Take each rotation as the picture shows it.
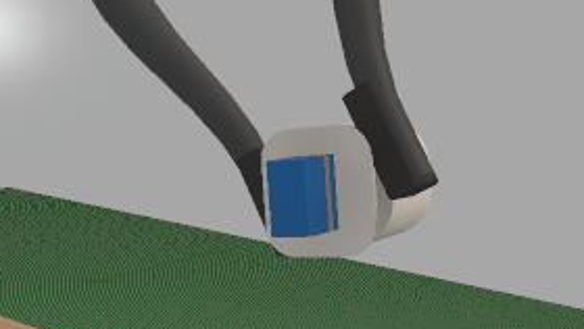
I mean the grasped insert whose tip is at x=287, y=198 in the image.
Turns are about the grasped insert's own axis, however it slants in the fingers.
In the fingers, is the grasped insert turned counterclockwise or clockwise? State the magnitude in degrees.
clockwise, 23 deg

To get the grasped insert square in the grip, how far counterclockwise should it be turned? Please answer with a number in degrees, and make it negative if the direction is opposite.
23
